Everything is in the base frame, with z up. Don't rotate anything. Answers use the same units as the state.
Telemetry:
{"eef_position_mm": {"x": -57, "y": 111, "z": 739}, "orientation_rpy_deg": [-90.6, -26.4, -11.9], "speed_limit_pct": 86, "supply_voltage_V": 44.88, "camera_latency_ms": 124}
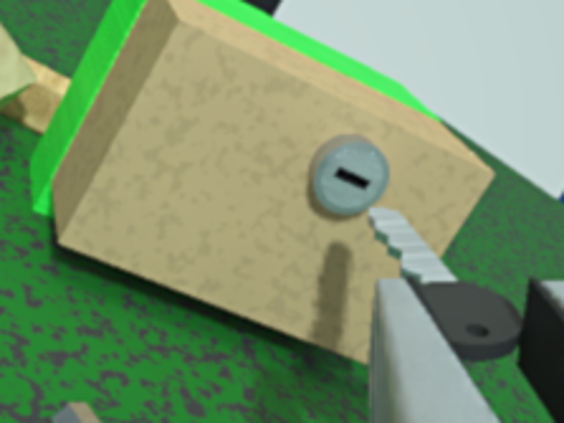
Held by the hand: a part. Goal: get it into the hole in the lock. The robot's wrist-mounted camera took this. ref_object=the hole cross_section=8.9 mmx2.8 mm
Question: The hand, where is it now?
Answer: {"x": -57, "y": 111, "z": 739}

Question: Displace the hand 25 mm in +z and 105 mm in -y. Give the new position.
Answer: {"x": -57, "y": 6, "z": 764}
